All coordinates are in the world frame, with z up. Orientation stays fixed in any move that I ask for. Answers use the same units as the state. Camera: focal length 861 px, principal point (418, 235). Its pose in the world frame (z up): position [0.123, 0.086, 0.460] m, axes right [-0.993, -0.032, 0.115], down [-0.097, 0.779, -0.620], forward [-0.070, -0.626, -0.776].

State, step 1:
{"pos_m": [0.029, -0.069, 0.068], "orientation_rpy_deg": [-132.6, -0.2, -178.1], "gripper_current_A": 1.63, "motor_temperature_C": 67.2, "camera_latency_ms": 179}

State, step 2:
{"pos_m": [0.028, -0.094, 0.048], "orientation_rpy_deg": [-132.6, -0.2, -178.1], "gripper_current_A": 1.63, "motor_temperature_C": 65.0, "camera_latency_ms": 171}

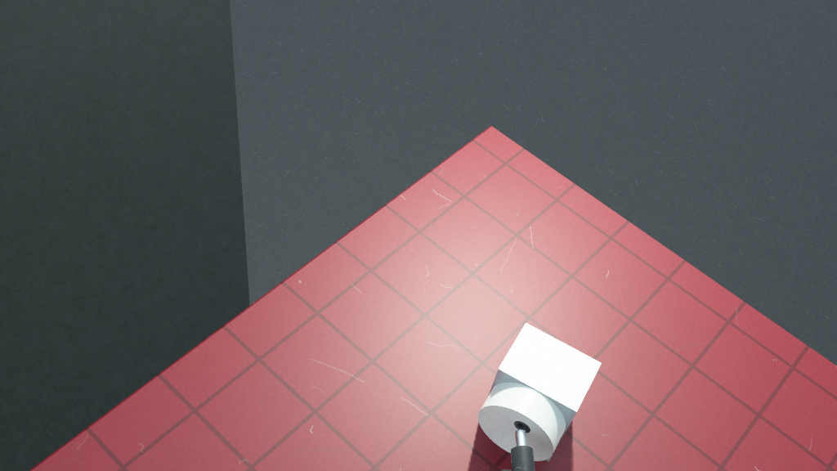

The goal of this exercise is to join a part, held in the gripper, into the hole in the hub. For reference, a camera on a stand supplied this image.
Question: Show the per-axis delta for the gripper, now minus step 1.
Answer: [-0.001, -0.025, -0.020]

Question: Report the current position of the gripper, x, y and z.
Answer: [0.028, -0.094, 0.048]
